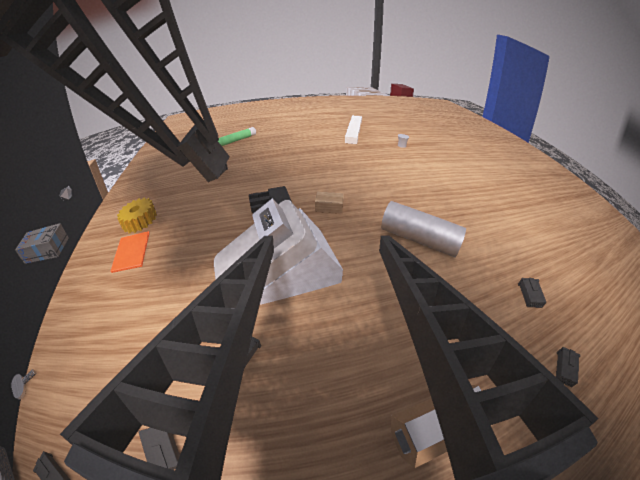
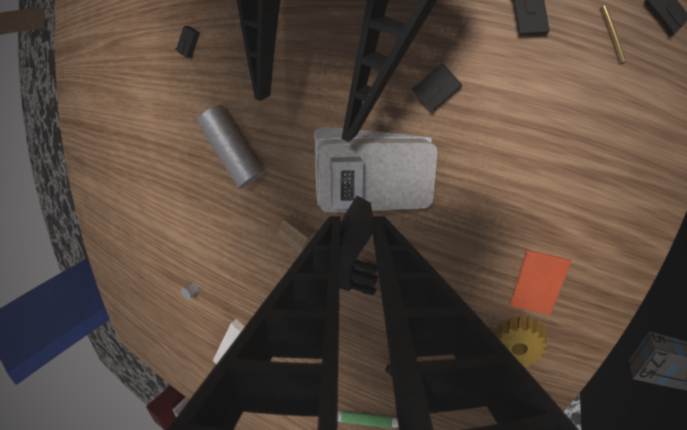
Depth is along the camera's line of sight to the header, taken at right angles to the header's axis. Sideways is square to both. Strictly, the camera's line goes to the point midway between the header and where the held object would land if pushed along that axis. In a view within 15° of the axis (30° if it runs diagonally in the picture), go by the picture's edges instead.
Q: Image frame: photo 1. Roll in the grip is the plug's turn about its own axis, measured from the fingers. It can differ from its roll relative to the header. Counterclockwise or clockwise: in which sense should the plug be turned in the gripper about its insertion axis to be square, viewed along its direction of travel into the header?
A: Counterclockwise
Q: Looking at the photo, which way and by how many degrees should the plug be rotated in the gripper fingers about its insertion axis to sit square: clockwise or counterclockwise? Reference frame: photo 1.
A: counterclockwise, 30°
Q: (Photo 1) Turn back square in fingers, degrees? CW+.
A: -30°
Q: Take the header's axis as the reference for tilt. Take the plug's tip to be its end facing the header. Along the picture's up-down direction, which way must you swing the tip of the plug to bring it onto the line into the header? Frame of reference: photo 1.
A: Upward
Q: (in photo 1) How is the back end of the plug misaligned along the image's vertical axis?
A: Tilted up
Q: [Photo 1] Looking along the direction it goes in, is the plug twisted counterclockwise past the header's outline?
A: No.
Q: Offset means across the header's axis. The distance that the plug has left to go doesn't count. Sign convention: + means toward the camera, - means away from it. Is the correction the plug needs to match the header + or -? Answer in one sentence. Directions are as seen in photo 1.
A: The correction is -.
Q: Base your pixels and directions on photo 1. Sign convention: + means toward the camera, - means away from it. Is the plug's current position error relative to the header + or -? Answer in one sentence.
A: The error is +.
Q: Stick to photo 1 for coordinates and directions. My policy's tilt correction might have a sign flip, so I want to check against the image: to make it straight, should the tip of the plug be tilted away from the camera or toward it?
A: The tip should be tilted toward the camera.
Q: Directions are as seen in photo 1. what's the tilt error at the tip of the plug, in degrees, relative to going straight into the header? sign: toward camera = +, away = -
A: -2°
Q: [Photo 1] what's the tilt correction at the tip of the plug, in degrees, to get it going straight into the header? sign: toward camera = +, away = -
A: +2°
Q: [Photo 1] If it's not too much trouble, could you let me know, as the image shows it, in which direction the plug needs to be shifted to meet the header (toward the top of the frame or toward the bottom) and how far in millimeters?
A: Toward the bottom of the frame, 2.1 mm
